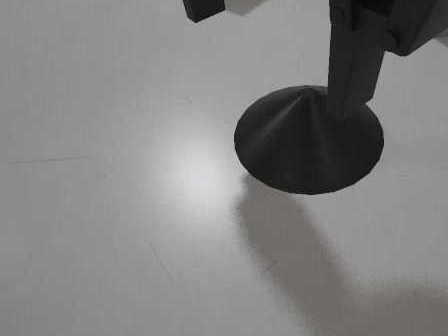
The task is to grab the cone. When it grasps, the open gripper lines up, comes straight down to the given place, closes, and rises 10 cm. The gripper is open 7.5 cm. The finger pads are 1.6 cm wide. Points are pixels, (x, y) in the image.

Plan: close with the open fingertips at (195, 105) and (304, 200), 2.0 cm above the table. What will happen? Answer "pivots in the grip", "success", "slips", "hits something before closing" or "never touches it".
never touches it
